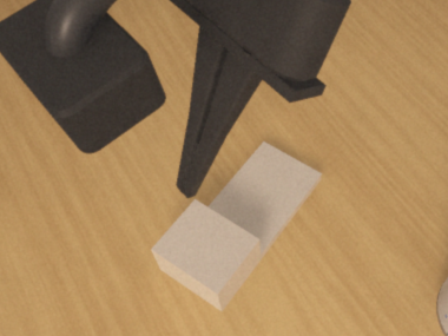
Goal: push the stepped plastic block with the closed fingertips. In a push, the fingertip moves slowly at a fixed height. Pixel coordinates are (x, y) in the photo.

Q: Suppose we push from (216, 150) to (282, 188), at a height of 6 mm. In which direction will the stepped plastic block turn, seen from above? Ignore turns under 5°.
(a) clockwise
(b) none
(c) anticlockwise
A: a
